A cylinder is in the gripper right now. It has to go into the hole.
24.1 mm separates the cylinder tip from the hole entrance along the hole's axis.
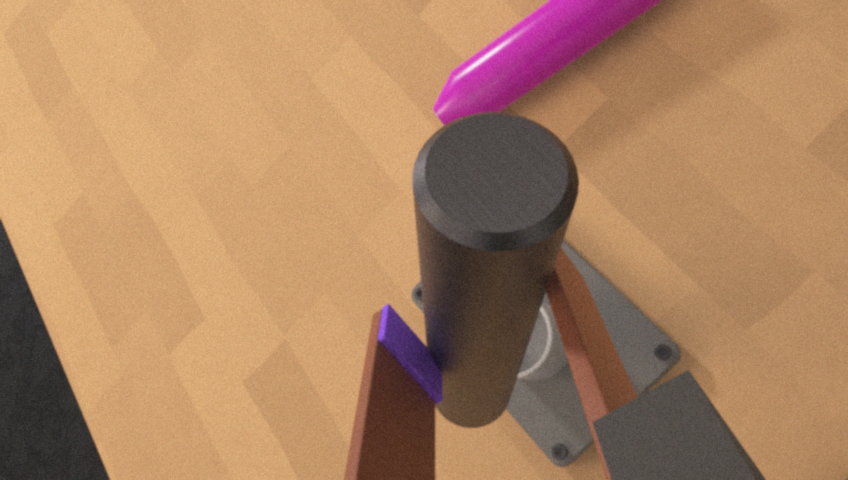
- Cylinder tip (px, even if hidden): (470, 388)
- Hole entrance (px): (509, 334)
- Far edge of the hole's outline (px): (473, 330)
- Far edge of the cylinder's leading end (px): (437, 380)
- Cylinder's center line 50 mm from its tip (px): (476, 335)
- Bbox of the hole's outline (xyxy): [473, 296, 547, 373]
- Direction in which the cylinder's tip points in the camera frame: [0.03, 0.47, 0.88]
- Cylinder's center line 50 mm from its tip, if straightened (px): (399, 387)
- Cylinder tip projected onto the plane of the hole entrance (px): (495, 389)
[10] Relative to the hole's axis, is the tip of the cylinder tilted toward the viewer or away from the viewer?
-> Away
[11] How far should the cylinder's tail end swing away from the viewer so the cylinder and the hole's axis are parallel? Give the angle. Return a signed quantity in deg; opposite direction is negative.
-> 21.0
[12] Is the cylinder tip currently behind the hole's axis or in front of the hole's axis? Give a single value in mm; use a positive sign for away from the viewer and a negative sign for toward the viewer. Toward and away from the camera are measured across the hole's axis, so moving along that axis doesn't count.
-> 3.3
